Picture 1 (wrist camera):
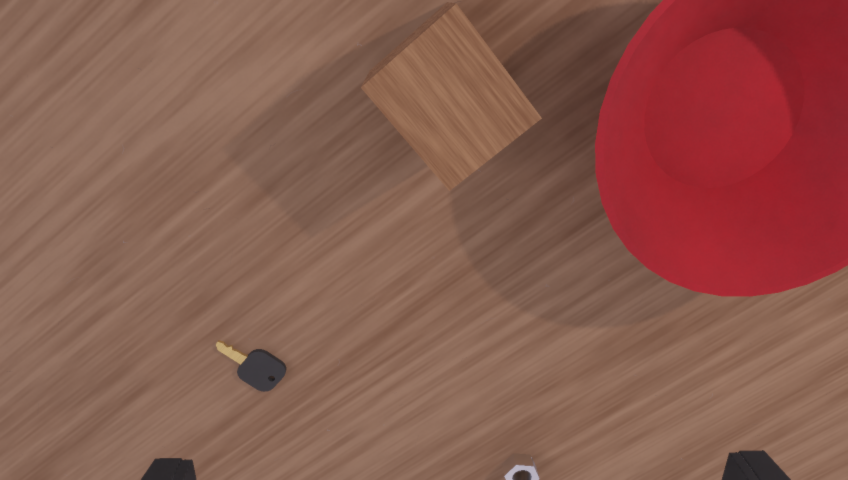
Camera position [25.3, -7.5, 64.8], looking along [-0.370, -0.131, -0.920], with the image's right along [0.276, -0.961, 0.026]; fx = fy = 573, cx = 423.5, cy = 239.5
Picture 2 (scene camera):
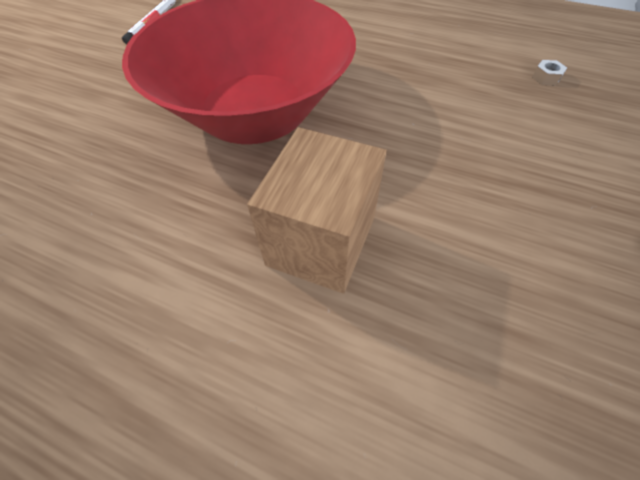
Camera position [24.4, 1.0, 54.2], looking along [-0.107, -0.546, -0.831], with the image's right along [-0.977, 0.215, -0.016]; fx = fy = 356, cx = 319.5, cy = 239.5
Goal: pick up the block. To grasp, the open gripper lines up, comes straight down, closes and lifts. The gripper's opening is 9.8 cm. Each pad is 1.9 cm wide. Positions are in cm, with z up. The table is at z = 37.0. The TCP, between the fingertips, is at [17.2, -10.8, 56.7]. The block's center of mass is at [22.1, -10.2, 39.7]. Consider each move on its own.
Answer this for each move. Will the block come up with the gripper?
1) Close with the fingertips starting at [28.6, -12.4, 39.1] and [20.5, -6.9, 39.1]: Yes
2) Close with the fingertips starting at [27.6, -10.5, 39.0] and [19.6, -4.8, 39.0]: Yes
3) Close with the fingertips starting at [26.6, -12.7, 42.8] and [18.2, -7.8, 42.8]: No
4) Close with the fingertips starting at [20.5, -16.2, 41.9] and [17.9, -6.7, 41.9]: No
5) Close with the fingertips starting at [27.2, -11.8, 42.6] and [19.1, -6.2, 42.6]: No
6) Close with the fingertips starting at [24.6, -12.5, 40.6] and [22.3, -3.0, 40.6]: No
